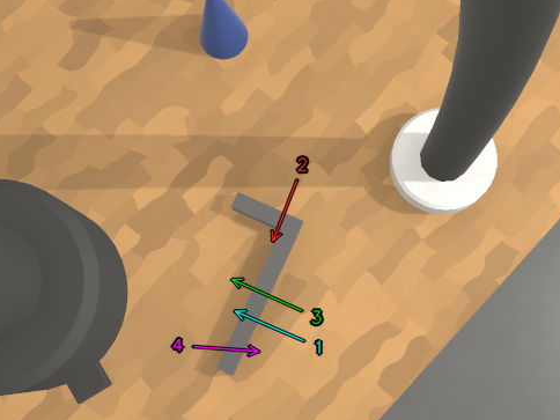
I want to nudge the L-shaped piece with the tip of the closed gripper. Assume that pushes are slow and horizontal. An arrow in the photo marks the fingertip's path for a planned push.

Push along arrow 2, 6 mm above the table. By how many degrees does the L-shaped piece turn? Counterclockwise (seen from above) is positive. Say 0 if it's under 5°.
0
